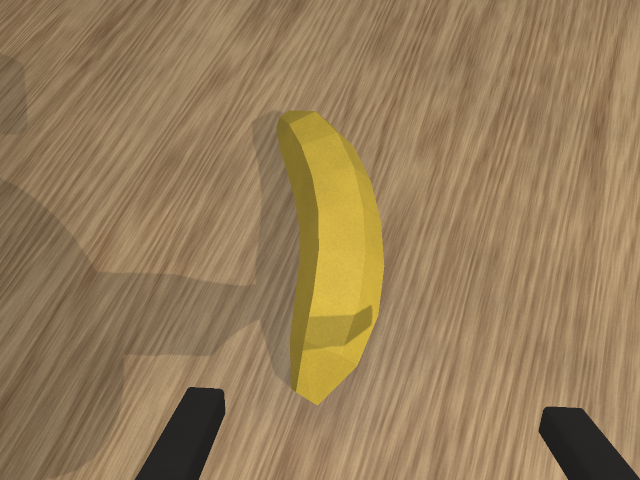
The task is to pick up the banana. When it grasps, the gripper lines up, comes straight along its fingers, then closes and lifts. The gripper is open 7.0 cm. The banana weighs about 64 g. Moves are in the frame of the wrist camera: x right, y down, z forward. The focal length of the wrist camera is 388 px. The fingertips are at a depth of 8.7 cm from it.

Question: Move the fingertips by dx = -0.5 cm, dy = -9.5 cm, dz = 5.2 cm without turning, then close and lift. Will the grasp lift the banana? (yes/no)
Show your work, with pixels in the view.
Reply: Open fingertips: [247, 80] and [443, 82]
Their height above the table: 4.9 cm
Way in: clear.
Between the pads: nothing. They close 3.0 cm to the side of it.
Answer: no
